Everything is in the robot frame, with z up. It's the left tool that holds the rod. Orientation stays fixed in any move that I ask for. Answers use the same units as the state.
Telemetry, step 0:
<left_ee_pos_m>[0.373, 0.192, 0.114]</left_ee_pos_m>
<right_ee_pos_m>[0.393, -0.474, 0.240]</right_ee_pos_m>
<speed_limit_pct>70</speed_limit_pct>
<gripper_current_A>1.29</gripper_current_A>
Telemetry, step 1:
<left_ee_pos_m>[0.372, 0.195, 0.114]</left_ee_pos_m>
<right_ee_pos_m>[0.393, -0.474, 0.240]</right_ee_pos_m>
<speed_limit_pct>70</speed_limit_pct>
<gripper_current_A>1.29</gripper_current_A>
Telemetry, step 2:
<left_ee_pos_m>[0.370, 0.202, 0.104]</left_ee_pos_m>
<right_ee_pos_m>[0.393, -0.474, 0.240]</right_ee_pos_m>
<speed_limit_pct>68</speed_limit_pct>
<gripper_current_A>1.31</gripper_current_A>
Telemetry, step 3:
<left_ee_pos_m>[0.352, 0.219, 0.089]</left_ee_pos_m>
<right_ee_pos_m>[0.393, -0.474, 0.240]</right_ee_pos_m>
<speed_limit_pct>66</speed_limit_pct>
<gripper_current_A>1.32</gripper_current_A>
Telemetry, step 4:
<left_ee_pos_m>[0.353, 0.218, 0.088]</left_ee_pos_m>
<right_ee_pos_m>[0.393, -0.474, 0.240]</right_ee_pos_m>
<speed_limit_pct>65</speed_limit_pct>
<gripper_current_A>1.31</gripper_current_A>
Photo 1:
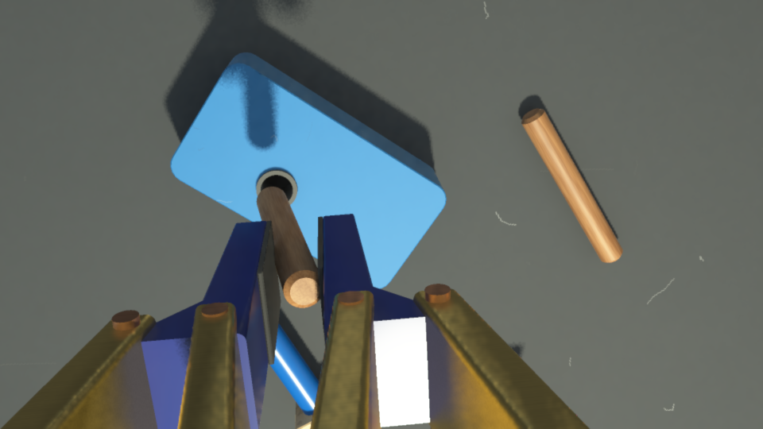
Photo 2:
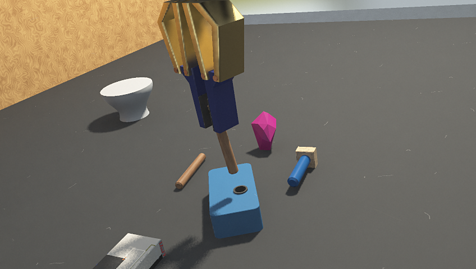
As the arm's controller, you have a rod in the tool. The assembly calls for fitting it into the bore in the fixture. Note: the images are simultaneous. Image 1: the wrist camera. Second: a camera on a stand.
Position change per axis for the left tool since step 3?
[0.001, -0.001, -0.001]
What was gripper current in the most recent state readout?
1.31 A
